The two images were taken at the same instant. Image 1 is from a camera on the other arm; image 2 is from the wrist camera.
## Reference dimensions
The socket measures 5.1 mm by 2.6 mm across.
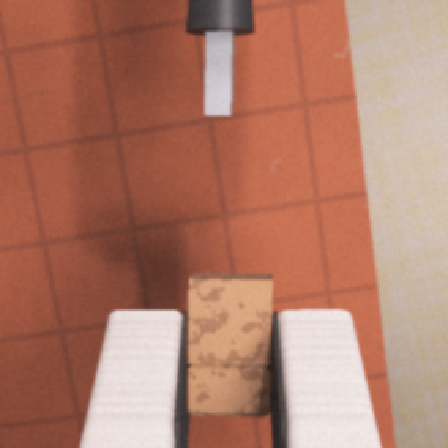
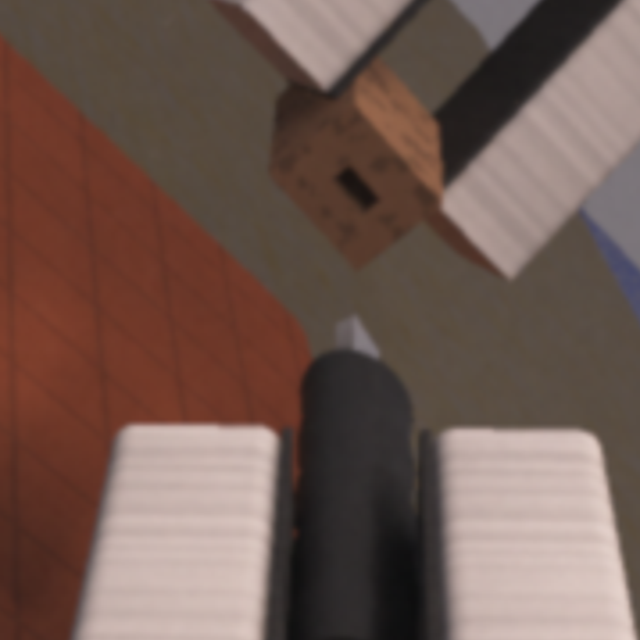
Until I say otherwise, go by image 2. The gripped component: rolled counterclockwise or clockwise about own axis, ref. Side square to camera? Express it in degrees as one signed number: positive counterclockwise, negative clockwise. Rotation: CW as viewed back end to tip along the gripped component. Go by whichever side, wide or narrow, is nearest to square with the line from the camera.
31
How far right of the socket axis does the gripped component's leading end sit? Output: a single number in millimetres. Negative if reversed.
0.4
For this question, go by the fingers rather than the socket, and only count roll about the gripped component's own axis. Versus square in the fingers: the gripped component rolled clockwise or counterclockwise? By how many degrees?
31° counterclockwise
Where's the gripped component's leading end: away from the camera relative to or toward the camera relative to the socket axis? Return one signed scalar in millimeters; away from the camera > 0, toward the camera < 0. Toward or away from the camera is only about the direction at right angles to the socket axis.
3.4
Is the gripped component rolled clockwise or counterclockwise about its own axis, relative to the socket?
clockwise
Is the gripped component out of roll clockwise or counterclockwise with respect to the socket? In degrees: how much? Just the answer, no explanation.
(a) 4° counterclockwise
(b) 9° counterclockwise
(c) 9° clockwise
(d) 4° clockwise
c
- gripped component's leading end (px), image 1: (218, 115)
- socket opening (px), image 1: (232, 276)
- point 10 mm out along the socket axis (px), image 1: (233, 218)
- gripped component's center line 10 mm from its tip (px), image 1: (219, 54)
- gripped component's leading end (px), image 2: (357, 337)
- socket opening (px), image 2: (356, 189)
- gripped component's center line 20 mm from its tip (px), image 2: (356, 442)
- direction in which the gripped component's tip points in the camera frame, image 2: [0.03, -0.52, 0.85]
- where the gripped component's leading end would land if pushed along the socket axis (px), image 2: (359, 221)
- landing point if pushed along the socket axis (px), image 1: (216, 275)
